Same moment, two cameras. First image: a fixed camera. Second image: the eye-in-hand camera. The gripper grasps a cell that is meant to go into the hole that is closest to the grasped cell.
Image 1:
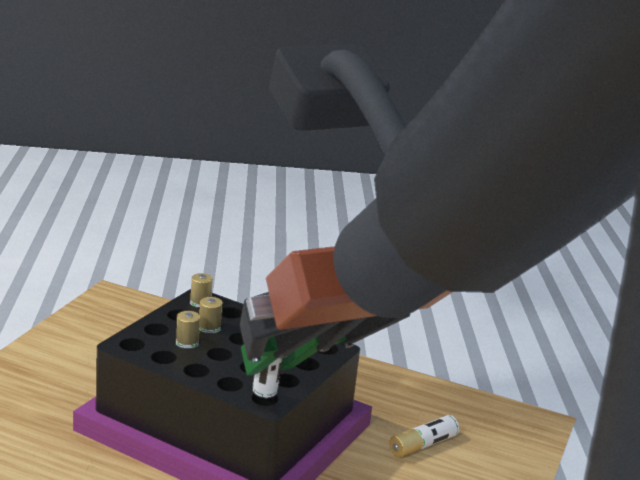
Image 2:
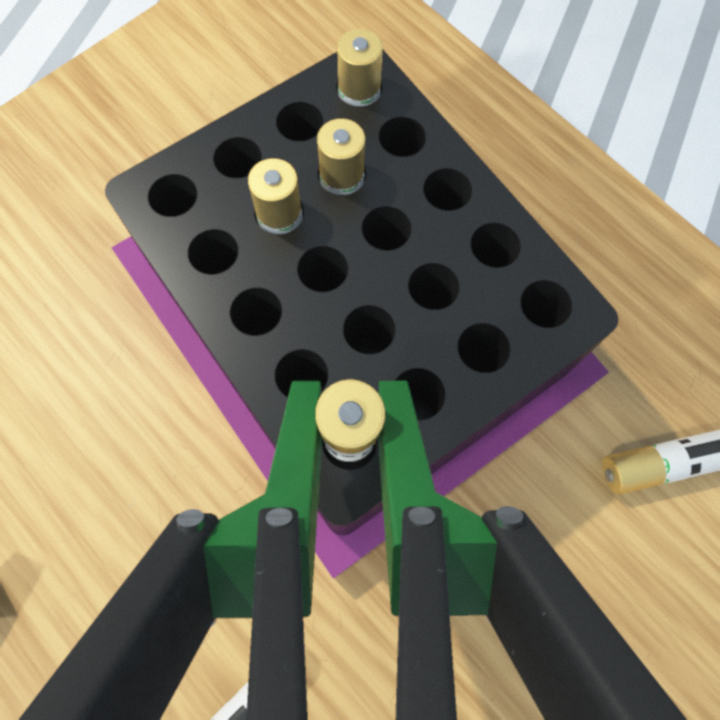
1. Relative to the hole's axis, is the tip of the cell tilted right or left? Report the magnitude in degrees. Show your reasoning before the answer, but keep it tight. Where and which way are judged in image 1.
Tip at (264, 390)
10 mm back along its center line: (267, 376)
If it were straight, that would be at (266, 375)
The difference has a component of 0.9 px right
At about 1.72 px/mm, that's 0.9 / 1.72 = 0.5 mm
Its back end leans asin(0.5 / 10) = 3° that way, so its tip points left
So: left, 3 deg

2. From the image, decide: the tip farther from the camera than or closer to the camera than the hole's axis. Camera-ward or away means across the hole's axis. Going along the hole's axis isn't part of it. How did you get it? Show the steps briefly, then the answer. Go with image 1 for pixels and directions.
Tip at (264, 390), hole at (264, 398)
Gap along the axis ≈ 5.2 mm
Pushed straight in, it lands at (264, 397)
Its miss has a component of 0.7 px farther from the camera
Scale that way ≈ 0.93 px/mm
Offset = 0.7 / 0.93 = 0.8 mm
So: farther

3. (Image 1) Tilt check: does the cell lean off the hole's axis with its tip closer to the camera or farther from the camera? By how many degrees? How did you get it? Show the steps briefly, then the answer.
Tip at (264, 390)
10 mm back along its center line: (267, 376)
If it were straight, that would be at (266, 375)
The difference has a component of 0.9 px closer to the camera
At about 0.91 px/mm, that's 0.9 / 0.91 = 1.0 mm
Its back end leans asin(1.0 / 10) = 6° that way, so its tip points farther from the camera
So: farther, 6 deg

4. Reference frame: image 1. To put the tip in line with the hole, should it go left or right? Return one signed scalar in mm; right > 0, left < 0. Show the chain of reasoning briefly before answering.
Tip at (264, 390), hole at (264, 398)
Gap along the axis ≈ 5.2 mm
Pushed straight in, it lands at (264, 397)
Its miss has a component of 0.7 px left
Scale that way ≈ 1.7 px/mm
Offset = 0.7 / 1.7 = 0.4 mm
So: 0.4
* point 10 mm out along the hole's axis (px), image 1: (266, 383)
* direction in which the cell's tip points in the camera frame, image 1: [-0.15, 0.85, 0.50]
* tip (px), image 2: (349, 435)
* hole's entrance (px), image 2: (349, 442)
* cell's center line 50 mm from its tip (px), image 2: (350, 413)
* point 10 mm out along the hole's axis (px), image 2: (349, 434)
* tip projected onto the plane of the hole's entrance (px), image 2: (349, 439)
